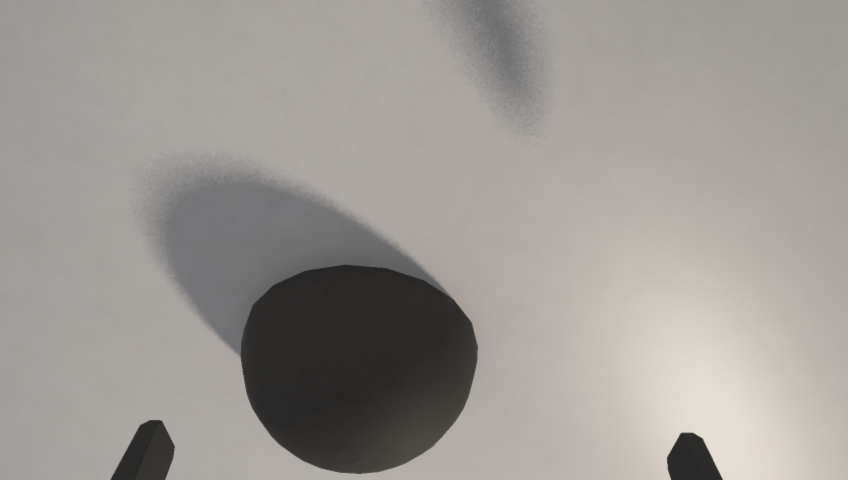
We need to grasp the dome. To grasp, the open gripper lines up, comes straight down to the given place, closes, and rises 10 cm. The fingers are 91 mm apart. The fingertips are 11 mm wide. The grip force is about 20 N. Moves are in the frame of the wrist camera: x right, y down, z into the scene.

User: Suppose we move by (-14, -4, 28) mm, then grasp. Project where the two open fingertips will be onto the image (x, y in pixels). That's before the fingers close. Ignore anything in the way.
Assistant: (162, 375) and (560, 384)

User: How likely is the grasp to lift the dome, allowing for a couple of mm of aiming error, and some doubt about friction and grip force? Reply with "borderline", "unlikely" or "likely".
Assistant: likely

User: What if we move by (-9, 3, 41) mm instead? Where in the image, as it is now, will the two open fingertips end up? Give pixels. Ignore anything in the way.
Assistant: (203, 389) and (565, 397)

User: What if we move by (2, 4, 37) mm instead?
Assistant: (243, 400) and (616, 409)
